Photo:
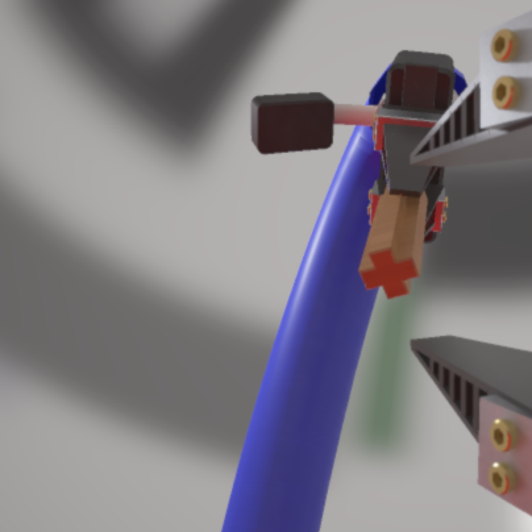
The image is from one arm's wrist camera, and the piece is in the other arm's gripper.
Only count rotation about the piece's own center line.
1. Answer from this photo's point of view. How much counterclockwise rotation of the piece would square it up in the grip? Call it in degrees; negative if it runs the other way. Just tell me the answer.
-24
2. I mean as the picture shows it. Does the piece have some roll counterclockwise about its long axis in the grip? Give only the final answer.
Yes
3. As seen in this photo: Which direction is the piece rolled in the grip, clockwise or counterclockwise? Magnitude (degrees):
Counterclockwise, 24°
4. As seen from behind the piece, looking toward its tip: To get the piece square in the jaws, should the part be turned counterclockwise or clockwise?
Counterclockwise
